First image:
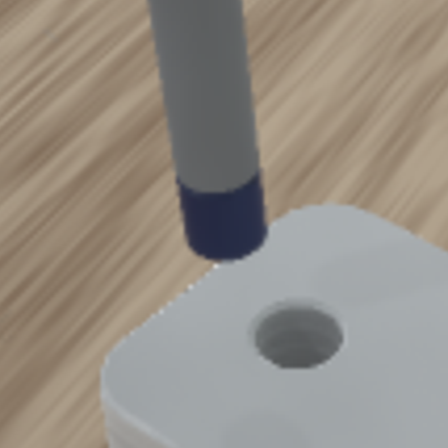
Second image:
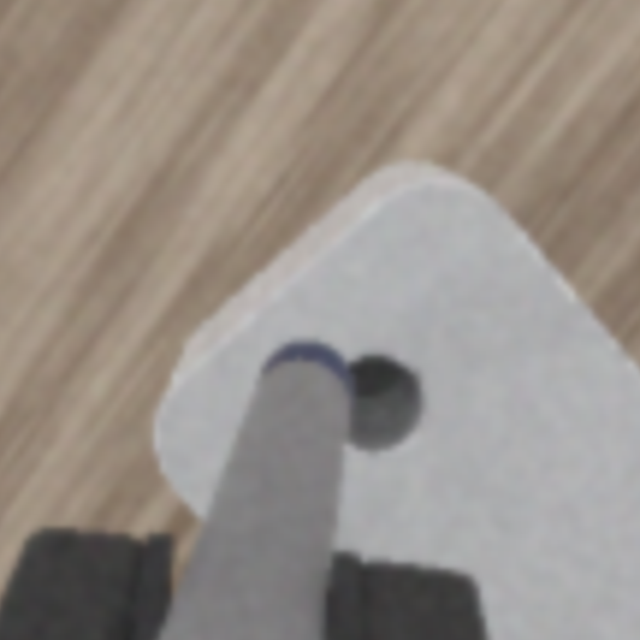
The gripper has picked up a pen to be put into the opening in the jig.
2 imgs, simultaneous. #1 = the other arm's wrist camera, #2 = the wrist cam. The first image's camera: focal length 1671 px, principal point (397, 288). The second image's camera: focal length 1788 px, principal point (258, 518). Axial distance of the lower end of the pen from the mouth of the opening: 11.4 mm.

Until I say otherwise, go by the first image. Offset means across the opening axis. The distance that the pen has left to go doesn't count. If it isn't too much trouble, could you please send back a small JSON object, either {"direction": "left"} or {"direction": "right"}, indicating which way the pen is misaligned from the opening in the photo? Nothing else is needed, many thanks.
{"direction": "left"}
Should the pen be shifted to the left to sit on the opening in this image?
No
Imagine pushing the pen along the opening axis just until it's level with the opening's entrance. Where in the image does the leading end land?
(232, 316)
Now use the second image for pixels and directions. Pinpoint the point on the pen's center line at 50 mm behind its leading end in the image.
(268, 537)
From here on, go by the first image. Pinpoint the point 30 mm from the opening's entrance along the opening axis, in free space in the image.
(292, 115)
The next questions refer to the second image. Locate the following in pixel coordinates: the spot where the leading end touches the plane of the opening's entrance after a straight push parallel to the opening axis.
(306, 365)
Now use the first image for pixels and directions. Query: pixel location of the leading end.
(227, 239)
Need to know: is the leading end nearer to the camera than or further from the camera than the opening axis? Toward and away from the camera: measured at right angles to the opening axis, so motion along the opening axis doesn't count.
Further
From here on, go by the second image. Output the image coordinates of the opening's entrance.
(374, 405)
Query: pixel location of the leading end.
(306, 384)
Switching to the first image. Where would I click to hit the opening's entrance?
(298, 333)
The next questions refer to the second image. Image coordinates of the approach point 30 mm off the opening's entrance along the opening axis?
(389, 468)
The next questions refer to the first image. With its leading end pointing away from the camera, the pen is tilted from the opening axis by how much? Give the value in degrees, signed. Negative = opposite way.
3
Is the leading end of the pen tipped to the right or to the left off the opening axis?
Right
